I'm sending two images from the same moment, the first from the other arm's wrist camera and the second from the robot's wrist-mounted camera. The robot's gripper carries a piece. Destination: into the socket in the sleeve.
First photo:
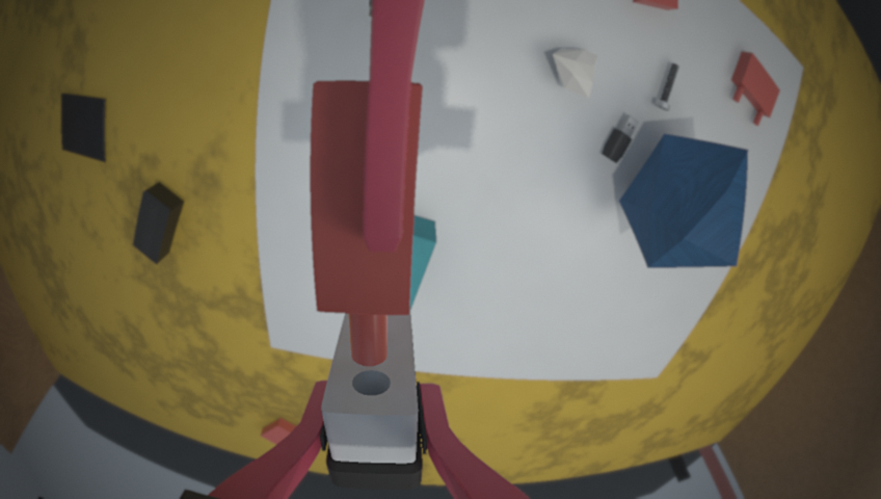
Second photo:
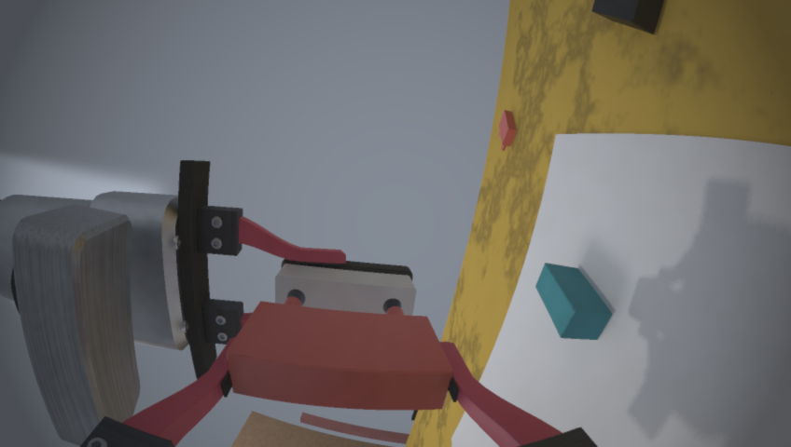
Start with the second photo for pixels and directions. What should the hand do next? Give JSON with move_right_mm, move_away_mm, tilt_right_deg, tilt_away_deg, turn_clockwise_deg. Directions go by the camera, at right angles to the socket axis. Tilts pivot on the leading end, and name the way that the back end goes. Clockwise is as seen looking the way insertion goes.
{"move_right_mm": -0.1, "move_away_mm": 0.1, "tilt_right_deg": 0, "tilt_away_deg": 0, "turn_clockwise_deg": 0}
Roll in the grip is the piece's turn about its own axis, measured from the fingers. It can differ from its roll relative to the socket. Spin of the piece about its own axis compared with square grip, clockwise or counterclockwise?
clockwise
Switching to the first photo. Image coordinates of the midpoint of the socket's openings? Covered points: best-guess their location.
(376, 329)
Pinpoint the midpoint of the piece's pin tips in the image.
(375, 307)
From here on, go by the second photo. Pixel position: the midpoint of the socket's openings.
(344, 303)
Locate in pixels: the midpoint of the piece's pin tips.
(343, 309)
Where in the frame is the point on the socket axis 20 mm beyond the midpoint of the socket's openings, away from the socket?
(341, 330)
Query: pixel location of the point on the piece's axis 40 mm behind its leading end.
(338, 383)
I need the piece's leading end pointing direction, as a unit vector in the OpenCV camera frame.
[-0.12, -0.17, 0.98]
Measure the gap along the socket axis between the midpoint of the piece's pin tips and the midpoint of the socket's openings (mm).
5.7 mm
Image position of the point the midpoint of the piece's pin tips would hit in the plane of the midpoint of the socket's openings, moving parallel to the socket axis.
(344, 302)
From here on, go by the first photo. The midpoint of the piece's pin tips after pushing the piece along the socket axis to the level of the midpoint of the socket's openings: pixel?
(375, 329)
